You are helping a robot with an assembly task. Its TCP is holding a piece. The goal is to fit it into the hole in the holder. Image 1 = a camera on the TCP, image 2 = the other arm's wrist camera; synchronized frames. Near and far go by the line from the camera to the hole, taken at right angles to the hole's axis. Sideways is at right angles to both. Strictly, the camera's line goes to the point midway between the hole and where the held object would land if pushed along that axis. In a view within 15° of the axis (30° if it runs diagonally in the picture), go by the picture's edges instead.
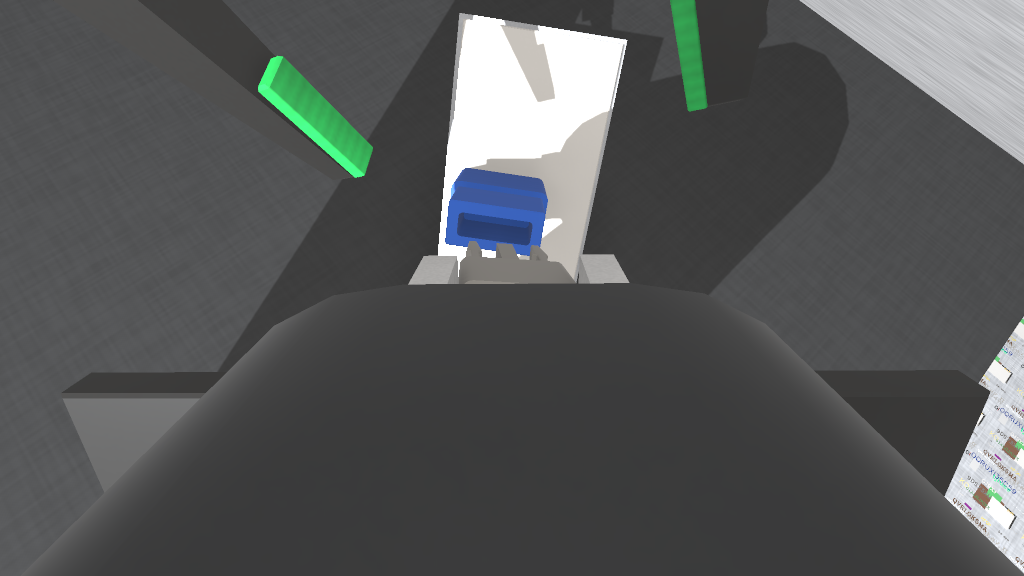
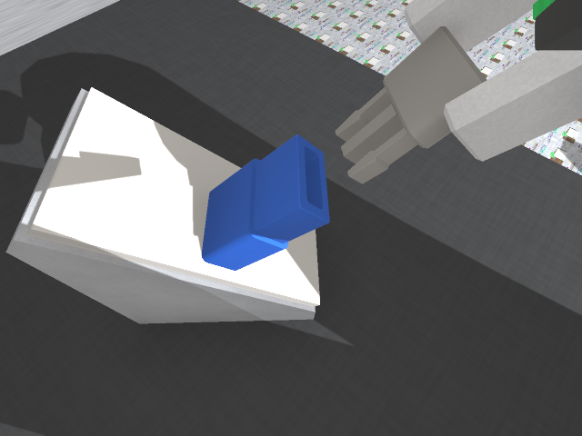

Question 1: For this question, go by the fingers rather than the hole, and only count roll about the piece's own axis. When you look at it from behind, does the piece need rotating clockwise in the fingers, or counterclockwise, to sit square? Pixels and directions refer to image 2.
counterclockwise
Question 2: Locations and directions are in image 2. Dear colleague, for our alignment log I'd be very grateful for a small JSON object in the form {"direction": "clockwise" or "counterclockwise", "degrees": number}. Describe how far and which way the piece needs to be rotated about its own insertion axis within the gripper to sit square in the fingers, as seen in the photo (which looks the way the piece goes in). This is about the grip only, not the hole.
{"direction": "counterclockwise", "degrees": 6.3}
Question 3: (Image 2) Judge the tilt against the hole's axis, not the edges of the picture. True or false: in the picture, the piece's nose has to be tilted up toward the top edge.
True
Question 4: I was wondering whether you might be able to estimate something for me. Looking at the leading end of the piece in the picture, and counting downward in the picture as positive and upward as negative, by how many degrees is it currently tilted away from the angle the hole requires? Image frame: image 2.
+7.8°
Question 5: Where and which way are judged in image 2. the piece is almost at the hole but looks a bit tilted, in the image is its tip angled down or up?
its tip is angled down.
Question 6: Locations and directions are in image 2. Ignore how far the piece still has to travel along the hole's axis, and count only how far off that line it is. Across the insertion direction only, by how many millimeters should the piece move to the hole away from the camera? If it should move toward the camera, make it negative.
-5.5 mm
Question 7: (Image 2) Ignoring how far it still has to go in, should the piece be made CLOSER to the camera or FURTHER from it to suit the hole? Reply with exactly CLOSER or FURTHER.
CLOSER
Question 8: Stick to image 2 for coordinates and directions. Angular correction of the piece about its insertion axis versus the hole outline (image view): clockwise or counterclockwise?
clockwise
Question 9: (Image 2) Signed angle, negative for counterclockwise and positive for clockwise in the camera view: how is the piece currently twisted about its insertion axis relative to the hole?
-2.3°
